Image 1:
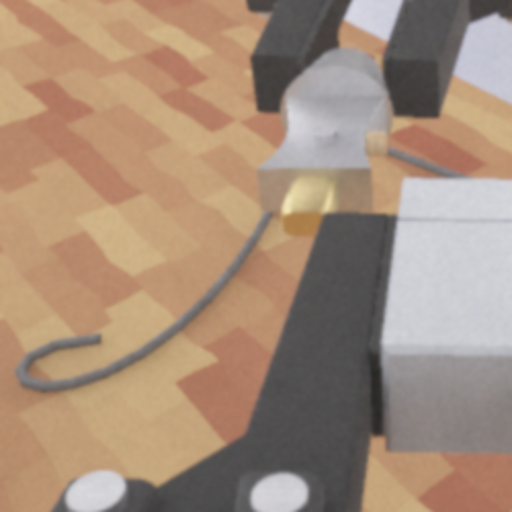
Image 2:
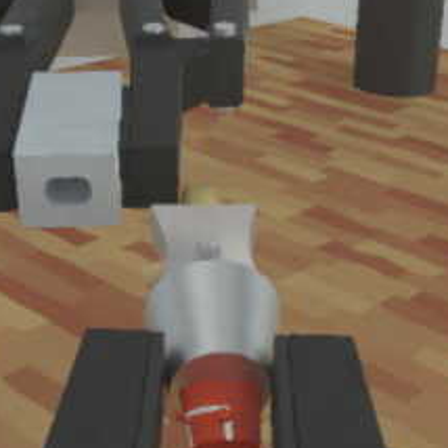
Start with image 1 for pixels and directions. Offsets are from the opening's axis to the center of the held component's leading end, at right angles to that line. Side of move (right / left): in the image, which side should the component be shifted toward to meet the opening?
Right
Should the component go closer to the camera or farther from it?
Closer
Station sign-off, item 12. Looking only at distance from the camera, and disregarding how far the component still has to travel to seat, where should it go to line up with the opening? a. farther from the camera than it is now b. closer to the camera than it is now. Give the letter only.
b
